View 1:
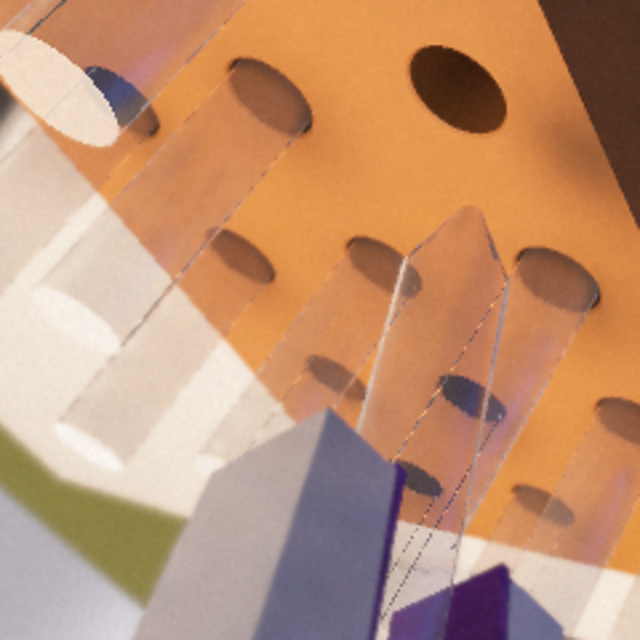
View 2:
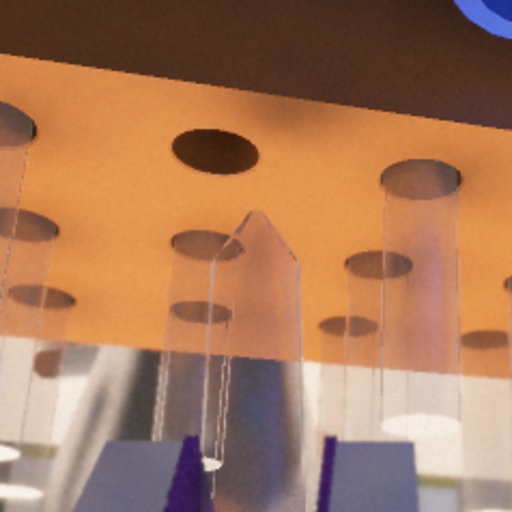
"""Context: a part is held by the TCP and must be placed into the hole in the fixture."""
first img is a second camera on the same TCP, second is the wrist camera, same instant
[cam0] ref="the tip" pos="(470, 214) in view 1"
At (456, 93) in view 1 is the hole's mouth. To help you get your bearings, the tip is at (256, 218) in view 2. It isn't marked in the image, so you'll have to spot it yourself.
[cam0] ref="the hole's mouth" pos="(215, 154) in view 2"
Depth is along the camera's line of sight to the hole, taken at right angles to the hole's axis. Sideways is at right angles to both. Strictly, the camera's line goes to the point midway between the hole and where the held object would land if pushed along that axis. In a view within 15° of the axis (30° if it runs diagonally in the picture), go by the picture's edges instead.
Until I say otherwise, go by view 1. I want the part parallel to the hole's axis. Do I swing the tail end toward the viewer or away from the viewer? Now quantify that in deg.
15.4 degrees away
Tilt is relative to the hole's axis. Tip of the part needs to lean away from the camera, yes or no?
No
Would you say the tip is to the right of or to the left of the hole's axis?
right
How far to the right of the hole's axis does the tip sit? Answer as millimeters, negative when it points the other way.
7.3
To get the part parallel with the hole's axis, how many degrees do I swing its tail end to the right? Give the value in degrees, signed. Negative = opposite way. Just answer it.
-13.5
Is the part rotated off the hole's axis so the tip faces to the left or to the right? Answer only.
left
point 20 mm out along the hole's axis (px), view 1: (344, 243)
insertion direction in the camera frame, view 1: [0.42, -0.76, 0.50]
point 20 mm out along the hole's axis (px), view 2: (201, 308)
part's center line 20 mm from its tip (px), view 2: (254, 355)
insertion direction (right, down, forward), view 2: [0.00, -0.93, 0.36]
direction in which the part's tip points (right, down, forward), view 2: [-0.10, -0.75, 0.65]
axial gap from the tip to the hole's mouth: 10.7 mm
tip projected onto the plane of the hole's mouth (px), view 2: (262, 135)
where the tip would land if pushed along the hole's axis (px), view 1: (523, 135)
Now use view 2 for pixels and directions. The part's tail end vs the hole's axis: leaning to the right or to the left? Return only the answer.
right
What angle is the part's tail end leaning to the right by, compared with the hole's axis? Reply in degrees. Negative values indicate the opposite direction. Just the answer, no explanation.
1.7
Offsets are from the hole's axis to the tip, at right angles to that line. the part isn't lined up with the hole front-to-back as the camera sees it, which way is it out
forward, toward the camera
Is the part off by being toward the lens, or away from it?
Toward the lens, 5.2 mm.
